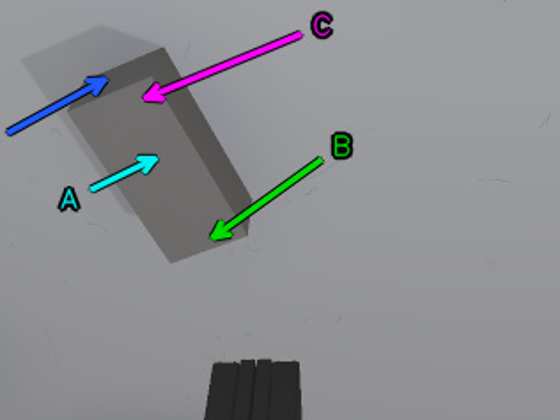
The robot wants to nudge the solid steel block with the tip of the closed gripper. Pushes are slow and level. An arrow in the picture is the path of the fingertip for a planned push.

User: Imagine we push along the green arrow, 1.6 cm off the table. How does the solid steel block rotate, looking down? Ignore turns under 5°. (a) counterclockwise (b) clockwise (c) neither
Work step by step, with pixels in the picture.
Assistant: The push goes from (320, 160) to (213, 236).
In the picture, it goes mostly left.
The center of mass is at (167, 159). Projected to the push's height, it's at (165, 163).
The push's line passes below the center of mass.
Pushing left, below the center of mass, turns it clockwise.
Answer: b
